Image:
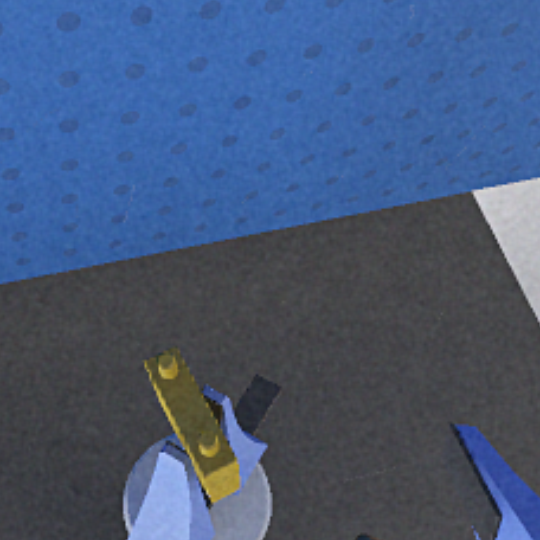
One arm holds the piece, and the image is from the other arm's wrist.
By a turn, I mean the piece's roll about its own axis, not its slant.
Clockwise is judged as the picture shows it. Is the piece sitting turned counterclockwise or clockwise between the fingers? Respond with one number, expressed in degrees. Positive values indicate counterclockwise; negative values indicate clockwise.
-32
